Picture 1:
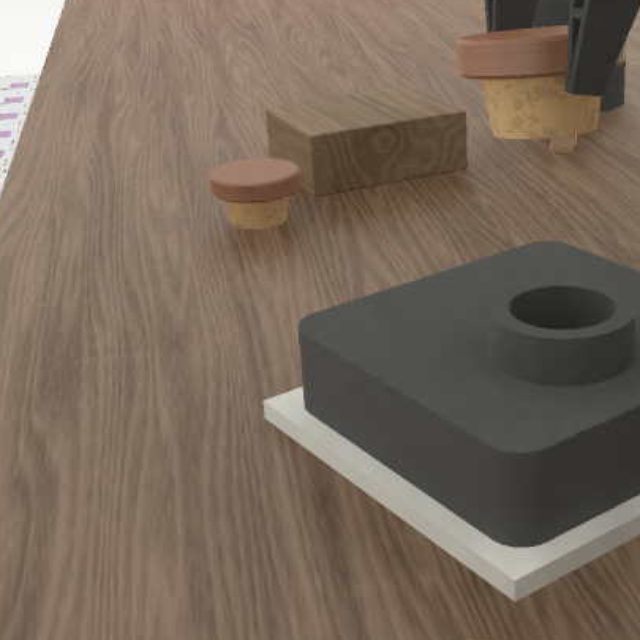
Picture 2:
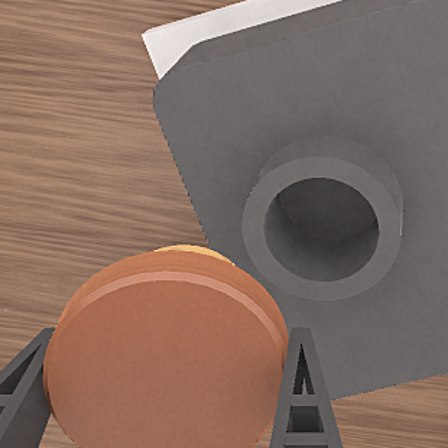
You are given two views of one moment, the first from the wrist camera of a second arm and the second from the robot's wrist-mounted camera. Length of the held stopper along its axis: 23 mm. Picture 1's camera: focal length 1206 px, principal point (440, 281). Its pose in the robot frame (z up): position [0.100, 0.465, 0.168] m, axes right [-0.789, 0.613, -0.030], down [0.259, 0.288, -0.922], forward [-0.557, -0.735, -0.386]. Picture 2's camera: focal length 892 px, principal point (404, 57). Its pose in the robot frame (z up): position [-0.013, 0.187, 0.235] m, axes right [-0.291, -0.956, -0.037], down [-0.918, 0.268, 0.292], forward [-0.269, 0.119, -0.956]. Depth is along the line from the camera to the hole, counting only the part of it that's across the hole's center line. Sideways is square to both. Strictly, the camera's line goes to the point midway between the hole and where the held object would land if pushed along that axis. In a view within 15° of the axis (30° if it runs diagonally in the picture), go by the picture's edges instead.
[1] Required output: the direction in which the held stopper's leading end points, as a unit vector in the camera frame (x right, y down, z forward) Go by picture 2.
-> [-0.11, -0.29, 0.95]
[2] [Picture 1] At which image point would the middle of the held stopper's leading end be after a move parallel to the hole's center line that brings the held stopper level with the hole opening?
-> (544, 342)
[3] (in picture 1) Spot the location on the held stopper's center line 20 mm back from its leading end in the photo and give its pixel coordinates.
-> (540, 45)
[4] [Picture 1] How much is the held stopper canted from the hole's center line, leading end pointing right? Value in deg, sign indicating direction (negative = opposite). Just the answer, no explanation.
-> 4
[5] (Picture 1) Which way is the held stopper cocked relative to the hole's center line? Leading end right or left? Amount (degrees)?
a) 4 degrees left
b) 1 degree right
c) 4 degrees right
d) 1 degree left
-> c
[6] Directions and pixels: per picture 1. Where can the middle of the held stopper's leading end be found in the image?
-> (545, 130)
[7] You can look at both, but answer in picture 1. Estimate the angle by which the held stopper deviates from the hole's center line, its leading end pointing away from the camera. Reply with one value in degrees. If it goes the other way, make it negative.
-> -8
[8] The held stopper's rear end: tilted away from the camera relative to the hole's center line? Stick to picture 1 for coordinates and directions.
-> Yes
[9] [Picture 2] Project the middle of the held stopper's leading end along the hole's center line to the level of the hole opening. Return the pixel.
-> (245, 178)
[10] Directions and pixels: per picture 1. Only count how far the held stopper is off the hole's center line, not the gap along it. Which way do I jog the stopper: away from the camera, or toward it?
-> away
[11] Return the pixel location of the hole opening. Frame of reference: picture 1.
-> (562, 306)
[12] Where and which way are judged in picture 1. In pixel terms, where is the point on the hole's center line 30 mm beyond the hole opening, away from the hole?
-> (563, 202)
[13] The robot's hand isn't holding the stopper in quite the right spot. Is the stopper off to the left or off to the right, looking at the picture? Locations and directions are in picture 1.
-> It's off to the left.
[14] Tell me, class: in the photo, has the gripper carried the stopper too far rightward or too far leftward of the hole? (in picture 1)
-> It has carried it too far leftward.
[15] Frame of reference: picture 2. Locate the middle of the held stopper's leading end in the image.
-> (184, 303)
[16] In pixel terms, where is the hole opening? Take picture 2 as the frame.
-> (321, 230)
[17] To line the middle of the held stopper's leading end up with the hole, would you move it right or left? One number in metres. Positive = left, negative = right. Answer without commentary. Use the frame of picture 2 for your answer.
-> -0.022
